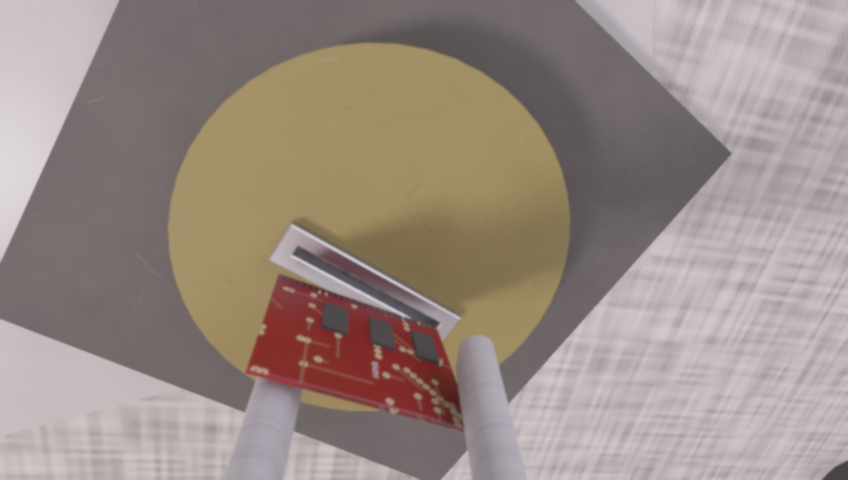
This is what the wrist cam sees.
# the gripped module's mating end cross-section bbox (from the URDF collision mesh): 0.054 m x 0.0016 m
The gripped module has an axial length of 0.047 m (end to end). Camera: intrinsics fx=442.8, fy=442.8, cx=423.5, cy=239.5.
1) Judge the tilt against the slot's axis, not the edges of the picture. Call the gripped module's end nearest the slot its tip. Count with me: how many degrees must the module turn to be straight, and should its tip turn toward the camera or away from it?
2 degrees, toward the camera.
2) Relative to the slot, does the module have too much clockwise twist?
No.
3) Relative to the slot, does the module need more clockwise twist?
Yes.
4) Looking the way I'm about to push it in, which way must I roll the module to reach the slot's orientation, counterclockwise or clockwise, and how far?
Clockwise, 9°.
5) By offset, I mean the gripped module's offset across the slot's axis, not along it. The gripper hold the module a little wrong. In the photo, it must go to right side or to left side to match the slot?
Right side
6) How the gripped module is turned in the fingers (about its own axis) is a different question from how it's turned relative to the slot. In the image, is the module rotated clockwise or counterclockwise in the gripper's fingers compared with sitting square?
clockwise
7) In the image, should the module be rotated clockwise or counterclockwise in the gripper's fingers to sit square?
counterclockwise
